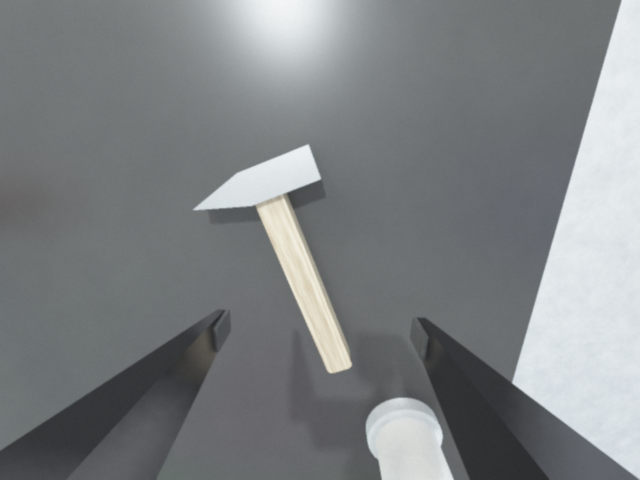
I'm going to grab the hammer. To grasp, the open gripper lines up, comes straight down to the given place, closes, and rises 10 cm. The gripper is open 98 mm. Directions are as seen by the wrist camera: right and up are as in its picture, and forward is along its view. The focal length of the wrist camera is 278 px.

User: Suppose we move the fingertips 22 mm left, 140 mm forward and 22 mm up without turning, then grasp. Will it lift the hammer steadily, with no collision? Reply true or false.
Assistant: false

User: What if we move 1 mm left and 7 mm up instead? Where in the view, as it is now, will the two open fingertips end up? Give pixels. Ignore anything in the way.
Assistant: (228, 306) and (408, 313)

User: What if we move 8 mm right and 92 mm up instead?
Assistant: (246, 151) and (426, 157)

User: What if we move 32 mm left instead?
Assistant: (172, 319) and (351, 326)

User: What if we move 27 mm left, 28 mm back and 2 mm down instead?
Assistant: (148, 341) and (369, 350)
